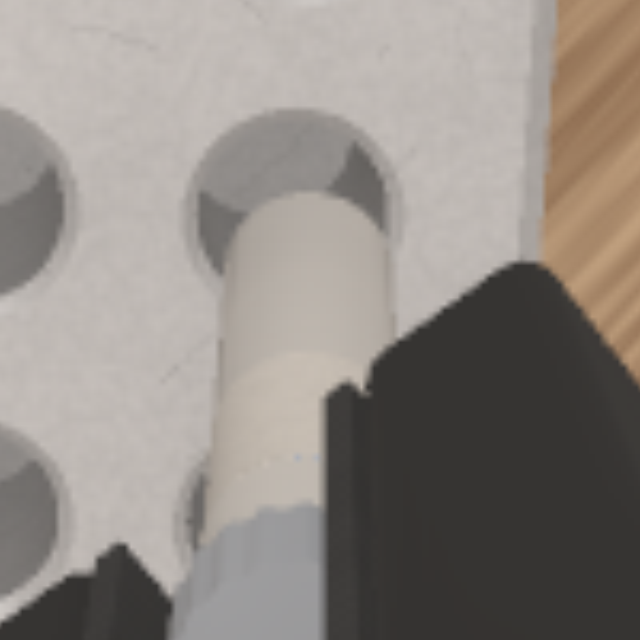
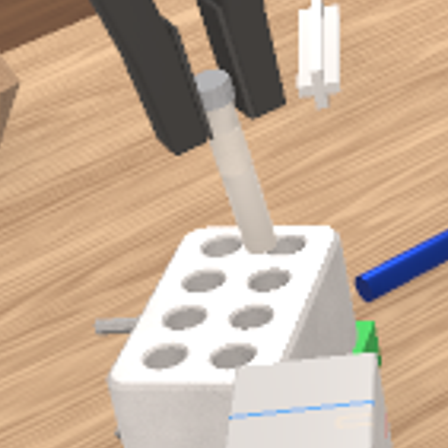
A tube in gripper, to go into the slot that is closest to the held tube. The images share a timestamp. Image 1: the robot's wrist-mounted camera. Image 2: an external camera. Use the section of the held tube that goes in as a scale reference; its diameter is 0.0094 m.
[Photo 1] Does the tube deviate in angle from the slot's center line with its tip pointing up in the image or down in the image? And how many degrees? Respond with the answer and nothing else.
up, 4 deg

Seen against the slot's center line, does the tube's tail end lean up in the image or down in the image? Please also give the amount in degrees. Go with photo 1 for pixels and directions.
down, 4 deg

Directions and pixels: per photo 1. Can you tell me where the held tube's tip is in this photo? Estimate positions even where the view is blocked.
[308, 267]

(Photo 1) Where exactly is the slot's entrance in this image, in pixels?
[294, 219]

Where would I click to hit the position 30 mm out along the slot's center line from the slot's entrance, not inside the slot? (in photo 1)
[339, 364]

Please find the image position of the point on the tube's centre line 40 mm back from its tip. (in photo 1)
[306, 554]

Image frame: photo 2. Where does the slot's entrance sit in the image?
[268, 279]

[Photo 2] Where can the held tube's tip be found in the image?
[261, 246]

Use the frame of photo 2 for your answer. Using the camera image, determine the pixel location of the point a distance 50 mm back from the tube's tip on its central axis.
[211, 93]

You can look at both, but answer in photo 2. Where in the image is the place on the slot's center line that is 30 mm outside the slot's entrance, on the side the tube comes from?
[250, 186]

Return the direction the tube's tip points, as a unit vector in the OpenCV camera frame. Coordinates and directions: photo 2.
[0.22, 0.79, 0.58]

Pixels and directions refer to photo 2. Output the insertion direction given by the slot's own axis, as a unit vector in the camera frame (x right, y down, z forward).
[0.13, 0.83, 0.54]

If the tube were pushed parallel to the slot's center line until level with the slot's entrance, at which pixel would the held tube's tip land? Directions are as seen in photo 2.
[268, 279]

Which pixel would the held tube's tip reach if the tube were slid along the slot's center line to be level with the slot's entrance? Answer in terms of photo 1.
[293, 218]
